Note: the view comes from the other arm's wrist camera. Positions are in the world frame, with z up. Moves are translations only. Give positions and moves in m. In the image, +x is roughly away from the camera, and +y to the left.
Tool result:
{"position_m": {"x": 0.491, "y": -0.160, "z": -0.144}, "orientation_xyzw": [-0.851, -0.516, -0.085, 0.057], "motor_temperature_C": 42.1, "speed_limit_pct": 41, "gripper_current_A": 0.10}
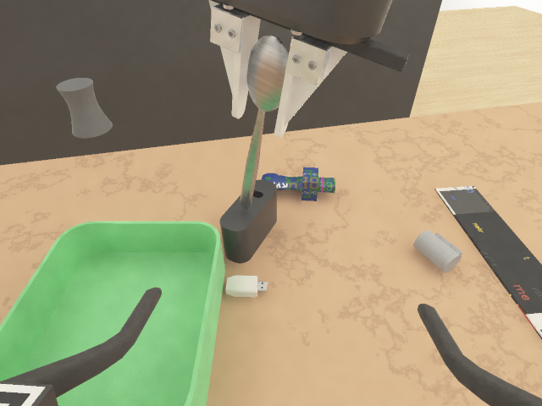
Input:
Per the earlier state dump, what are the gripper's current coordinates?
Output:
{"x": 0.491, "y": -0.160, "z": -0.144}
